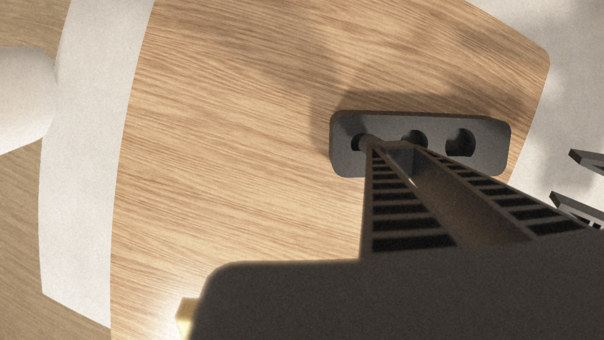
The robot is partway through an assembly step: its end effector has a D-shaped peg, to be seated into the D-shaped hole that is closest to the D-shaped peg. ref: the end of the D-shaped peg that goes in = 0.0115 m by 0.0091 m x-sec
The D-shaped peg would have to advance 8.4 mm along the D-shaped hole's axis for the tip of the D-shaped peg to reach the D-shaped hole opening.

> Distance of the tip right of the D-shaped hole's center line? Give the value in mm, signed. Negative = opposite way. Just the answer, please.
1.7
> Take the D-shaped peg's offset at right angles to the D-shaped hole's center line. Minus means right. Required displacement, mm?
1.7 mm
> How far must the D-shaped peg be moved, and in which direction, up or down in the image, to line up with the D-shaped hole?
2.2 mm down
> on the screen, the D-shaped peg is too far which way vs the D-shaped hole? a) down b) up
b
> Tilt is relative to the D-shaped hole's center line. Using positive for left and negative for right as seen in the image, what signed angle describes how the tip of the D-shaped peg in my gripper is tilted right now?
10.6°
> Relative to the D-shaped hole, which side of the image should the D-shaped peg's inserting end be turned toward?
Right
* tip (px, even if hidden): (367, 143)
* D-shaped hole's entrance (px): (361, 144)
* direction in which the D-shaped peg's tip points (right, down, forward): [-0.20, -0.31, 0.93]
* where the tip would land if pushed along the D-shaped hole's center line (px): (364, 140)
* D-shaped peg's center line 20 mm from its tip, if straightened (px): (376, 152)
